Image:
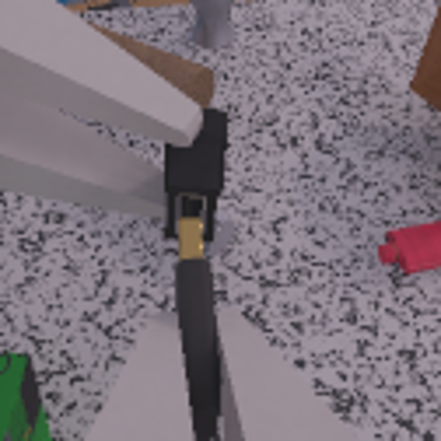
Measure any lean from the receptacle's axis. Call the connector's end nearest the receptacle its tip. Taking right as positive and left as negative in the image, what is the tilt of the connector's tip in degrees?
-7°
